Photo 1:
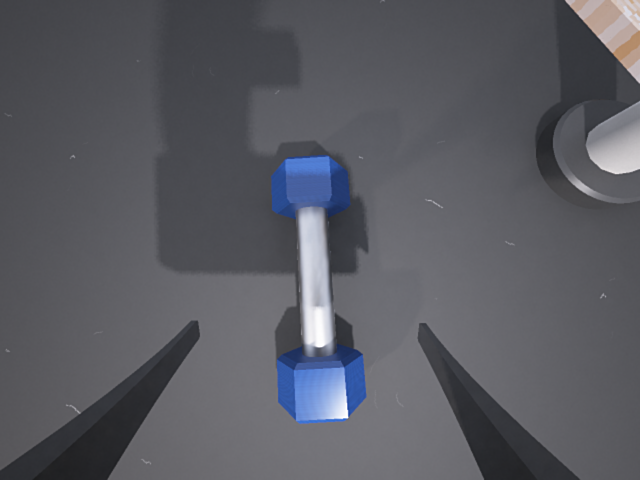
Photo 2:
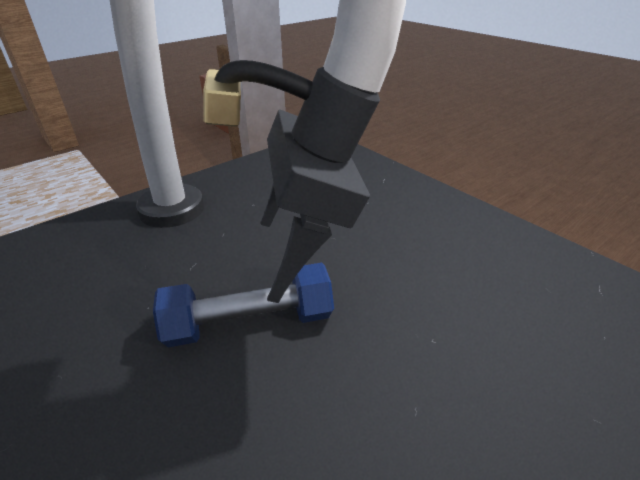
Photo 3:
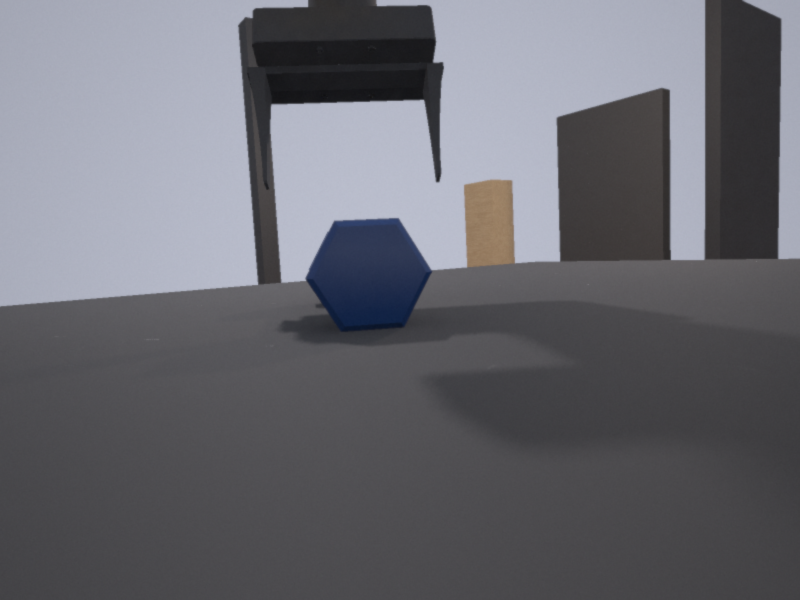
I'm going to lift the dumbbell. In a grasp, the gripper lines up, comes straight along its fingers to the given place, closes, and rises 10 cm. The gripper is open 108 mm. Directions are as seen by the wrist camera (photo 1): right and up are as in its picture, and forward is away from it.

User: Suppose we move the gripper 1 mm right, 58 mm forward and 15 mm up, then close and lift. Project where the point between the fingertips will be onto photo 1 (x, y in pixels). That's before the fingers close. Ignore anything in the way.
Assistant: (313, 280)

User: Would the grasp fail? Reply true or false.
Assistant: false
